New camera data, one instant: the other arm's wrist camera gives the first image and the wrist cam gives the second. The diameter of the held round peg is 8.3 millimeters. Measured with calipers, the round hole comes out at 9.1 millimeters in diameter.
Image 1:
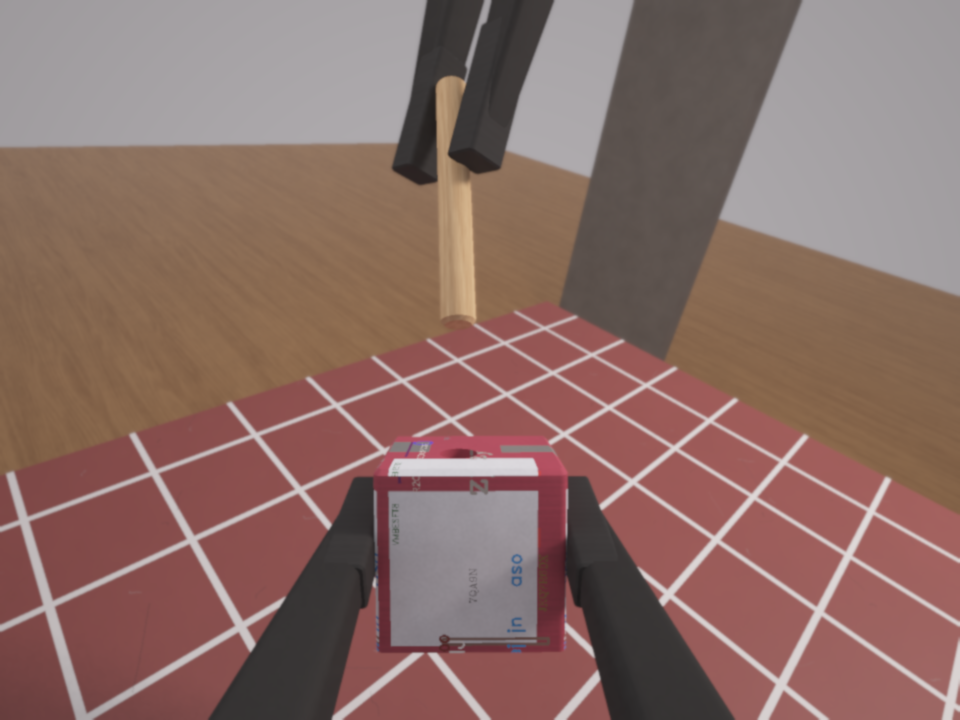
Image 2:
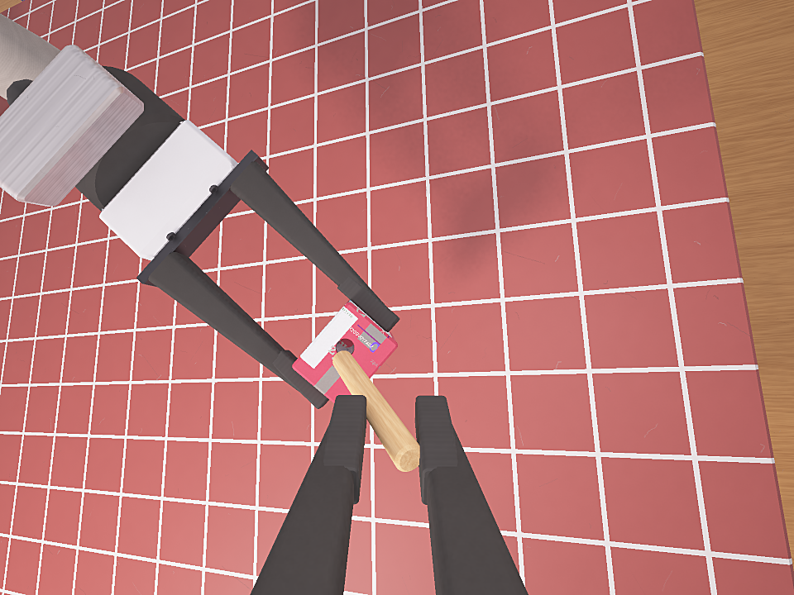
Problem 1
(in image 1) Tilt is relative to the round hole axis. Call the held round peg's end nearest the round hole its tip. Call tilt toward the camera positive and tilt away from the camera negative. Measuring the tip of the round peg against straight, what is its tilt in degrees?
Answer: +22°

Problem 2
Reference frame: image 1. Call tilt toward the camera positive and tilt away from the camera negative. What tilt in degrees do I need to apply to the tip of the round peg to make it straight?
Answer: -22°

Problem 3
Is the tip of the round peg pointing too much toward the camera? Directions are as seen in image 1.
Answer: Yes
